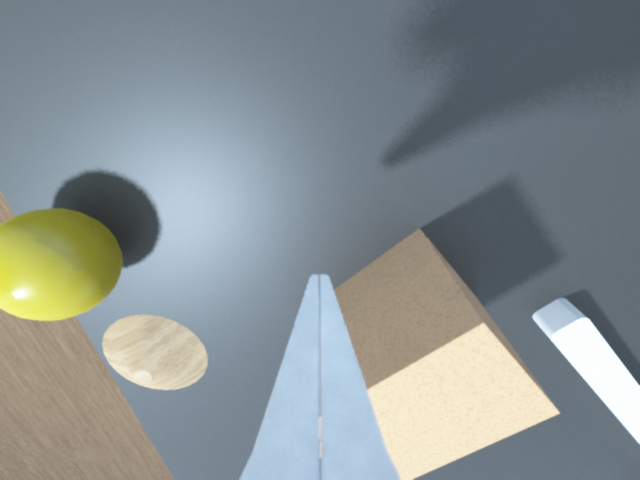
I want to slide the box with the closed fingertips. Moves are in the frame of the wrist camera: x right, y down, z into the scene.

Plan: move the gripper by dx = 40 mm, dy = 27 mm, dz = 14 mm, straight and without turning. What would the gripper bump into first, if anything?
The box

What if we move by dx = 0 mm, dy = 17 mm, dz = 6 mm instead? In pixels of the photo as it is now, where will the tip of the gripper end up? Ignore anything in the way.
(319, 323)

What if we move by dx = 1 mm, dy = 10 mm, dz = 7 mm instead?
(321, 303)

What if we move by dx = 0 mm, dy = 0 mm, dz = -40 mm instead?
(319, 302)

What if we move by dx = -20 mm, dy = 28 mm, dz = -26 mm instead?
(244, 398)
